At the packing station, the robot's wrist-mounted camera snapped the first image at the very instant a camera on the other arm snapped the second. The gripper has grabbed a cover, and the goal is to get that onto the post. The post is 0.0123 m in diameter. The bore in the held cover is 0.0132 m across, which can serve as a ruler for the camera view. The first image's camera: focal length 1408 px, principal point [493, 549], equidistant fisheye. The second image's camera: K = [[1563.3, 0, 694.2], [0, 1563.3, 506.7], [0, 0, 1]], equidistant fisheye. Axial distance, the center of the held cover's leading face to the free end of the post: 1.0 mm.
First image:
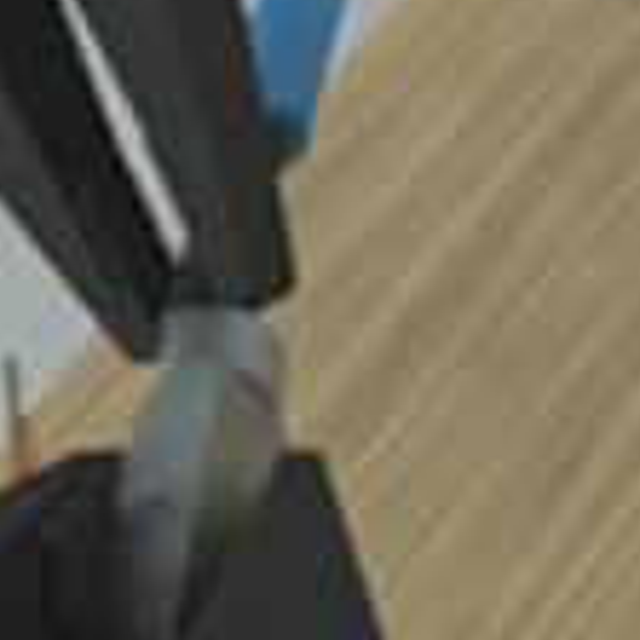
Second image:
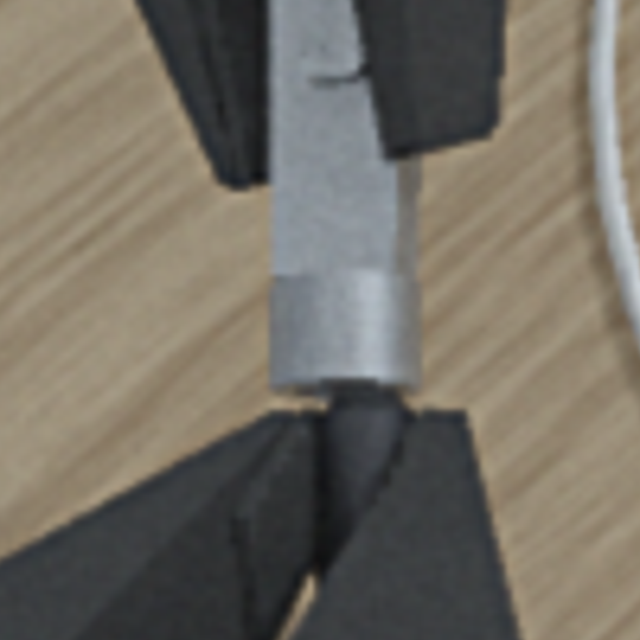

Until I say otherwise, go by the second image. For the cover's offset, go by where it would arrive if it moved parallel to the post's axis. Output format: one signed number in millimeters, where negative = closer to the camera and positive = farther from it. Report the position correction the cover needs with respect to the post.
-4.2
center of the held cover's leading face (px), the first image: [225, 357]
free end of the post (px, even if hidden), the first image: [193, 346]
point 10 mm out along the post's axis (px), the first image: [181, 388]
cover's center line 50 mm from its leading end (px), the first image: [177, 609]
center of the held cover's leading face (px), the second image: [346, 392]
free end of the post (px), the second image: [369, 396]
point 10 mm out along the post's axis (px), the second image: [371, 313]
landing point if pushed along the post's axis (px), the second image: [346, 400]
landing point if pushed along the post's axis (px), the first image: [226, 353]
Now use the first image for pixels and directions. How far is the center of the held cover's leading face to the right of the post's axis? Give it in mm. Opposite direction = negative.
5.1
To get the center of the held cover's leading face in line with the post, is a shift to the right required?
no
